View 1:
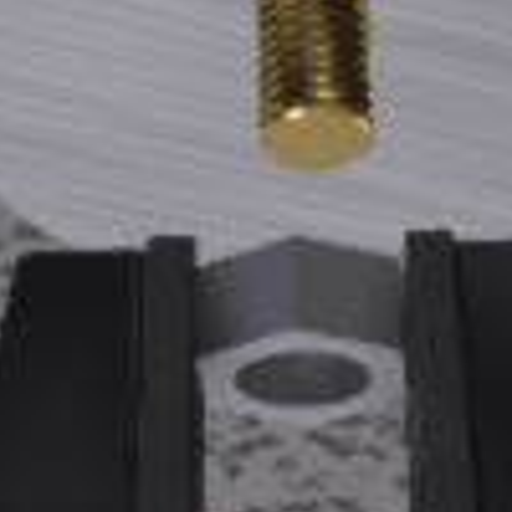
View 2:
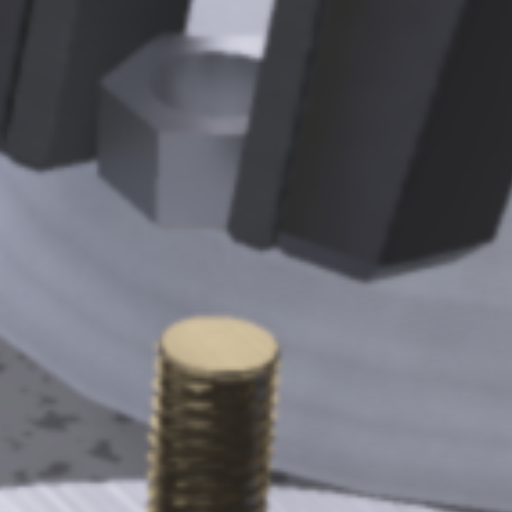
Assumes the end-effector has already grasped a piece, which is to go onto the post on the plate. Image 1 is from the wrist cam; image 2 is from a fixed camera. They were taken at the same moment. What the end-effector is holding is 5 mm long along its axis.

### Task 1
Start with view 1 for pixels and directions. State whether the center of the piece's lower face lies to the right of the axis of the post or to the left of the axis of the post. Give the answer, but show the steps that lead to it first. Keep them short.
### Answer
Leading end at (302, 282), post at (317, 142)
Gap along the axis ≈ 8.0 mm
Pushed straight on, it lands at (298, 141)
Its miss has a component of 18.8 px to the left
Scale that way ≈ 20.06 px/mm
Offset = 18.8 / 20.06 = 0.9 mm
Answer: left
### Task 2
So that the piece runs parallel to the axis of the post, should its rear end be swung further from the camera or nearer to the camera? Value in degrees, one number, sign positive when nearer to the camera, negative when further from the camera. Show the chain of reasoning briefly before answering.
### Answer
If it were straight, the piece would be seen about 61° from end-on
It's seen about 64° from end-on
Its rear end leans 64 - 61 = 3° further from the camera, so its leading end points nearer to the camera
Answer: 3
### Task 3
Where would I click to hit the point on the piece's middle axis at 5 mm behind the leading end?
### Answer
(302, 378)
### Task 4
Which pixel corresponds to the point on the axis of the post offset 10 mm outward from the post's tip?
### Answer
(322, 319)
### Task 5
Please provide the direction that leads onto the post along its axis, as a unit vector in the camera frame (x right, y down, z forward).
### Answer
[-0.03, -0.83, 0.56]
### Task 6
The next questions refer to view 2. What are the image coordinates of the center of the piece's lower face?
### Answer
(215, 182)
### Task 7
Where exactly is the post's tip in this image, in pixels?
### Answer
(219, 343)
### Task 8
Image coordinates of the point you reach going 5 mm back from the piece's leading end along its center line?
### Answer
(218, 86)
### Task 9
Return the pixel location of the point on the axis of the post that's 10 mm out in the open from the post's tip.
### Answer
(234, 151)
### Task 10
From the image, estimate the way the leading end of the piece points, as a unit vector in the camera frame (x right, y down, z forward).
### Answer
[-0.02, 0.82, 0.57]
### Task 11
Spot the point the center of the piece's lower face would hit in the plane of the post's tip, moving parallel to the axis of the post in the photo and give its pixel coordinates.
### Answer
(204, 337)
